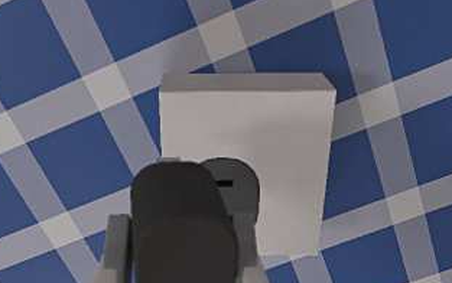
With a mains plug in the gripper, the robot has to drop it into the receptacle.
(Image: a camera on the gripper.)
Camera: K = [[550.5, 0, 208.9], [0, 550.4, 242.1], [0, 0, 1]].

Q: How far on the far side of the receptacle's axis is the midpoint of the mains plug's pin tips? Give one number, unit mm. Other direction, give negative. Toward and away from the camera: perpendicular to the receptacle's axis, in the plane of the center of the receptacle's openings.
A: -15.4
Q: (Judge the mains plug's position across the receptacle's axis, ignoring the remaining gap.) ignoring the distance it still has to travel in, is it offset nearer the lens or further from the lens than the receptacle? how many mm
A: nearer the lens, 15.4 mm
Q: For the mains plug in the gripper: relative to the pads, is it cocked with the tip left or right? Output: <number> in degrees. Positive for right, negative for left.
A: -7
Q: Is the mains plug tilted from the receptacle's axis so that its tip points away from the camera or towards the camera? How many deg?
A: 0°
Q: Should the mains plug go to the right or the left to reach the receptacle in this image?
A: The right
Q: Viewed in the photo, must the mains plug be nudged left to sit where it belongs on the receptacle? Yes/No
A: No
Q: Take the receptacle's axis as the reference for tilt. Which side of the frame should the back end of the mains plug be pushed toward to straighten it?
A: Left
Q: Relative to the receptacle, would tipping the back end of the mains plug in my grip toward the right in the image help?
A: No
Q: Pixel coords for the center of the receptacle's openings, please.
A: [221, 201]
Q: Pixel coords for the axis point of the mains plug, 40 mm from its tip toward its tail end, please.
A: [184, 255]
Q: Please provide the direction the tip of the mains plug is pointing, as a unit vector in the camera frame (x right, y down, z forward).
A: [-0.15, -0.49, 0.86]
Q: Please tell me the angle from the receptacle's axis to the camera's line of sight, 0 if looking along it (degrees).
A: 26°
